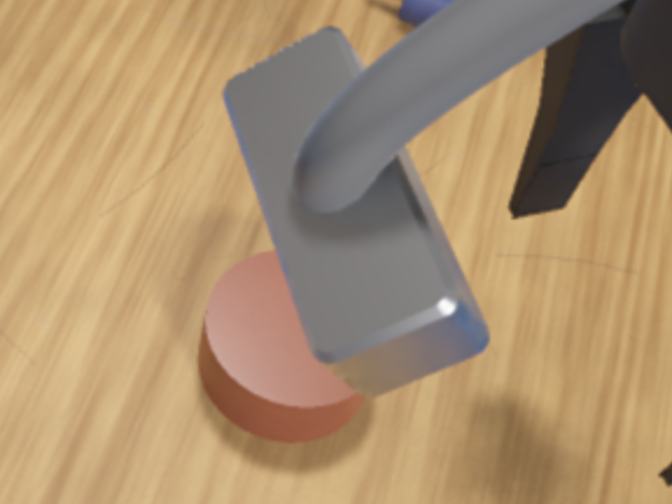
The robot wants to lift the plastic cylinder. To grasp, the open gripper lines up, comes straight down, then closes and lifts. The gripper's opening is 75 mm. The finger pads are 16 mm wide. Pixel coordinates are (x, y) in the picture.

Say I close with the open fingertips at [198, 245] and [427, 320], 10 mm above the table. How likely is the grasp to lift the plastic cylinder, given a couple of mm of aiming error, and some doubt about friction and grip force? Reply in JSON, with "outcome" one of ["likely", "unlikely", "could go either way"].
{"outcome": "could go either way"}
